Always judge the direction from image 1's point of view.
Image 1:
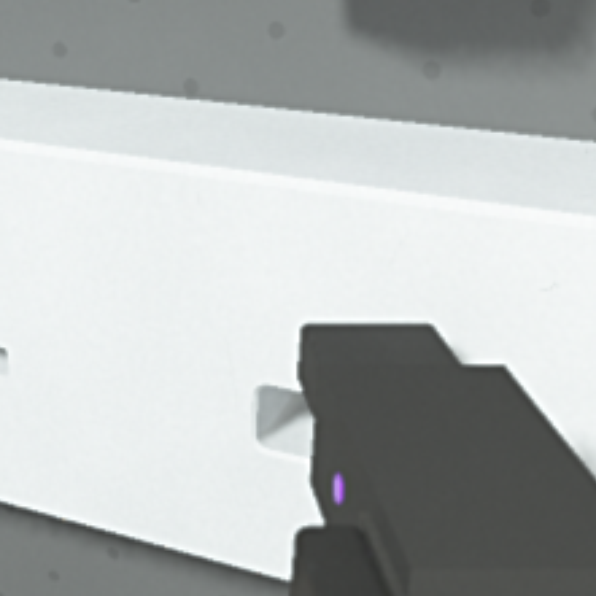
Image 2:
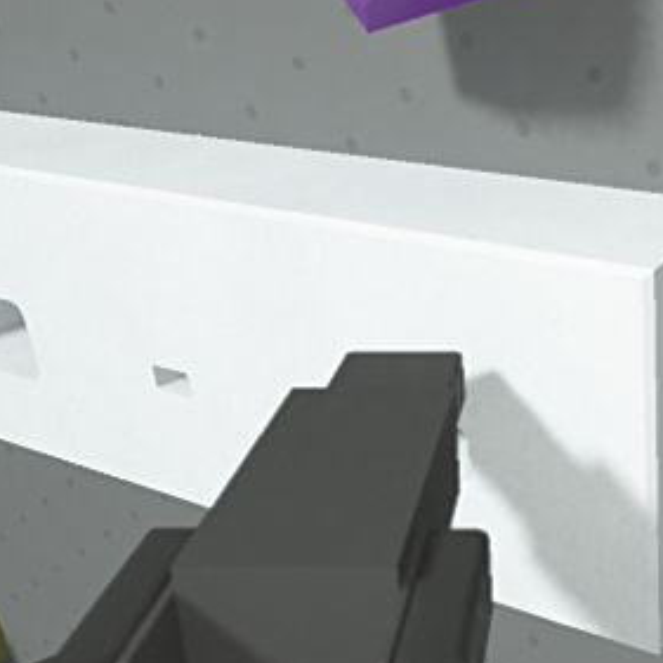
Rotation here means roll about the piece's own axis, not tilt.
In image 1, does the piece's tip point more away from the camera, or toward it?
away
